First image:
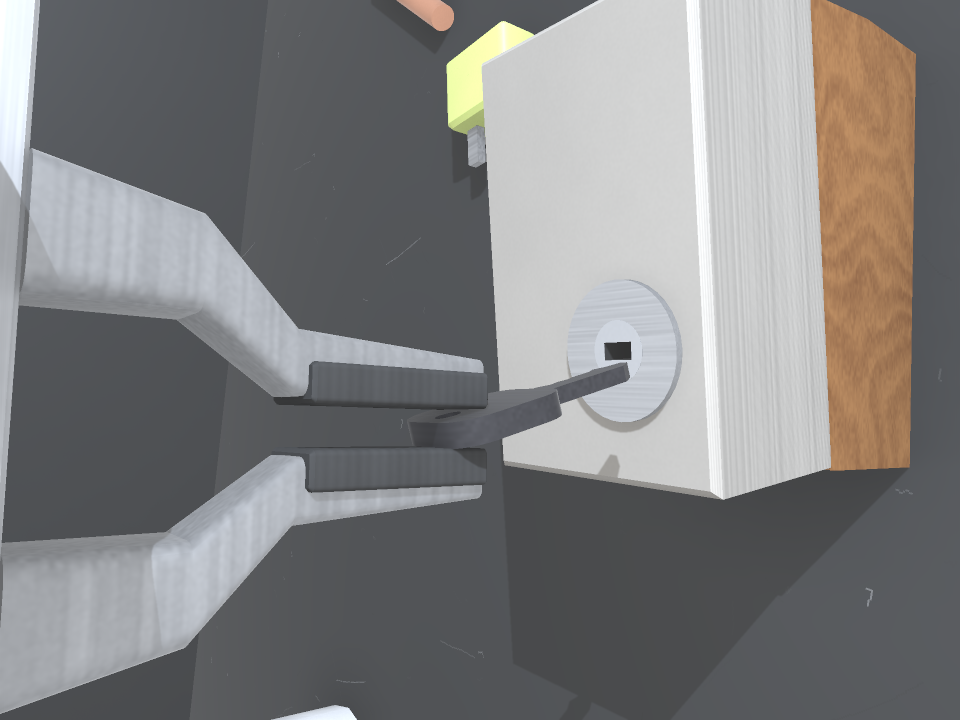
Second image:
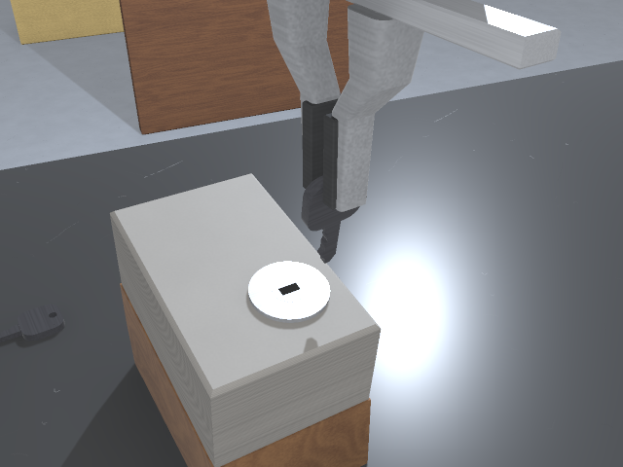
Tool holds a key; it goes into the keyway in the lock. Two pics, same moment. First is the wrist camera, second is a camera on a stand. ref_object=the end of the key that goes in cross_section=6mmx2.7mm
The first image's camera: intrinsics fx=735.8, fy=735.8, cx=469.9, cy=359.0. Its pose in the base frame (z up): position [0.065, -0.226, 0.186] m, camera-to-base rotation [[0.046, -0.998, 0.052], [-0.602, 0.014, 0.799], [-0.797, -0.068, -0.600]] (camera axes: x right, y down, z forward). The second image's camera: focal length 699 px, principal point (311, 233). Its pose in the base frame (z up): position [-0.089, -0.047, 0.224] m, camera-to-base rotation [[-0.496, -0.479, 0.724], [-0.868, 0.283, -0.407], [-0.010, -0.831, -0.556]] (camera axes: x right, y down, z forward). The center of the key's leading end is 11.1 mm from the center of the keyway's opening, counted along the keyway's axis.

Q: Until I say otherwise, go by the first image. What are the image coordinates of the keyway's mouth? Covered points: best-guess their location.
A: (617, 351)
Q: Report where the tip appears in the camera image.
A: (624, 370)
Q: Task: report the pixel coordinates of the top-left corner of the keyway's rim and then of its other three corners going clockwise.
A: (604, 342), (630, 341), (631, 359), (605, 360)
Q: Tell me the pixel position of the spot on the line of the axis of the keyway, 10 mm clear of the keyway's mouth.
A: (580, 354)
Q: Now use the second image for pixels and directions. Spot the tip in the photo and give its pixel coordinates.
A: (324, 259)
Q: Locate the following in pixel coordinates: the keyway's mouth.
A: (289, 289)
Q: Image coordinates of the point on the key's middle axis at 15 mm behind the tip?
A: (329, 230)
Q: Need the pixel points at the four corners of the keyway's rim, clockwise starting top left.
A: (277, 289), (295, 282), (300, 289), (282, 295)
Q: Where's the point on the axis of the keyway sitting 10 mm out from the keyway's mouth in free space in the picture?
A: (290, 267)
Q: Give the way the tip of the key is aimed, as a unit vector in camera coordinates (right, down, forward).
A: [-0.07, 0.63, 0.77]
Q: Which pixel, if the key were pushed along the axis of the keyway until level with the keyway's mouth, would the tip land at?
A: (322, 284)
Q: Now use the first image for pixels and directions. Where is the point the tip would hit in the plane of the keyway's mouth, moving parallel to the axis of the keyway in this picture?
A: (666, 365)
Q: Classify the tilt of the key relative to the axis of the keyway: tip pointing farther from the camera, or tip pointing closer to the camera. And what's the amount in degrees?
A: 5° closer
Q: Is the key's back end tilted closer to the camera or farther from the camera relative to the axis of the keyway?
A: Farther
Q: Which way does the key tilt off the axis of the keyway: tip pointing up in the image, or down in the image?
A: Up
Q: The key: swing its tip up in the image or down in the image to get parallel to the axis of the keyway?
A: Down
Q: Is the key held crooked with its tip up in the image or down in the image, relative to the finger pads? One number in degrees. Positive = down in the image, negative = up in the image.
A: -17
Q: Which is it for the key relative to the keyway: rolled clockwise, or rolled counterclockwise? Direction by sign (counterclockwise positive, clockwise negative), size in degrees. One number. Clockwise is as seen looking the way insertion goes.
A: 3
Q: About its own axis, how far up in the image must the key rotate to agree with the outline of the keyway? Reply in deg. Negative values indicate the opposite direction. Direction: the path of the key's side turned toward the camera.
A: -3
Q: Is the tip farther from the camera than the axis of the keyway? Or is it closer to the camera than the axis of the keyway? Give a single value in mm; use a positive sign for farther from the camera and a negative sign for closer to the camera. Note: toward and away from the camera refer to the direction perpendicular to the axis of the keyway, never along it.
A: -11
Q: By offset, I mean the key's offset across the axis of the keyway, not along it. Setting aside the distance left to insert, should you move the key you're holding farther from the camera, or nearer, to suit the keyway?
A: Farther
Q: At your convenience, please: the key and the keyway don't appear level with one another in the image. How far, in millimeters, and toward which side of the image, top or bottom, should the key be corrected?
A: Toward the top, 4 mm
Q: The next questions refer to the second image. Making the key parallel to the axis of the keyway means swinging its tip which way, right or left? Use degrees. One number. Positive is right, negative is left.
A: 1
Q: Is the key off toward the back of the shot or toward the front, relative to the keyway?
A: Toward the back
